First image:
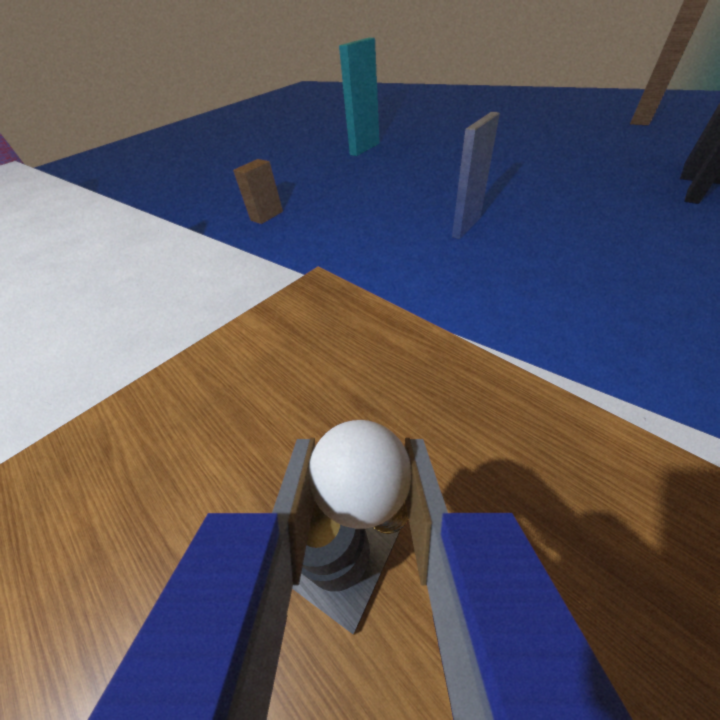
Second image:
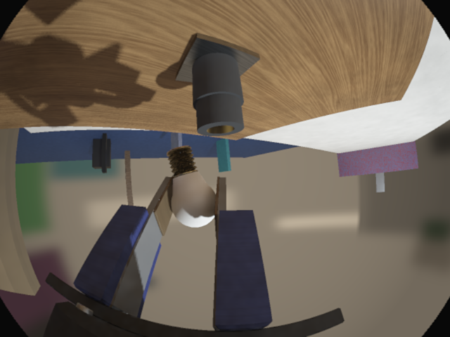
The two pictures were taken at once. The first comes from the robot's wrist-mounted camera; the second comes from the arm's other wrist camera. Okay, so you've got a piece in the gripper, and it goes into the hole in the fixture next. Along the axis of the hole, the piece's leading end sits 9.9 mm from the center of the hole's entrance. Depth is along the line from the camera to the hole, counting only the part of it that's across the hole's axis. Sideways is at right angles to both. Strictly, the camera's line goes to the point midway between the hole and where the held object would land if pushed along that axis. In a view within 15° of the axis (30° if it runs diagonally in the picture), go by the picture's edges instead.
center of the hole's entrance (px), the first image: (318, 522)
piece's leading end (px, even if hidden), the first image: (388, 509)
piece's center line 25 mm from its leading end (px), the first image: (370, 484)
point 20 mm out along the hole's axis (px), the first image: (307, 506)
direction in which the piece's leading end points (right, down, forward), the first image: [0.30, 0.63, 0.72]
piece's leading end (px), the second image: (178, 150)
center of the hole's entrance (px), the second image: (220, 129)
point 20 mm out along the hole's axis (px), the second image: (223, 161)
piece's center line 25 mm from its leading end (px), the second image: (189, 187)
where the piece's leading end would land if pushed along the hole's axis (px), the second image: (178, 135)
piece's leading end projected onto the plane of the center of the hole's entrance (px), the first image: (389, 517)
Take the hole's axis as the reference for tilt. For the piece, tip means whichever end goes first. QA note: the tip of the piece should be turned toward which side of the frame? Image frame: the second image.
Right
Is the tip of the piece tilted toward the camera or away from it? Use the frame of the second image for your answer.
away
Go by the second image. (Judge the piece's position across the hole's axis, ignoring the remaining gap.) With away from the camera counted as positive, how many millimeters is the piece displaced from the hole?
5.1 mm
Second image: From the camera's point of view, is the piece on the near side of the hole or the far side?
The far side.
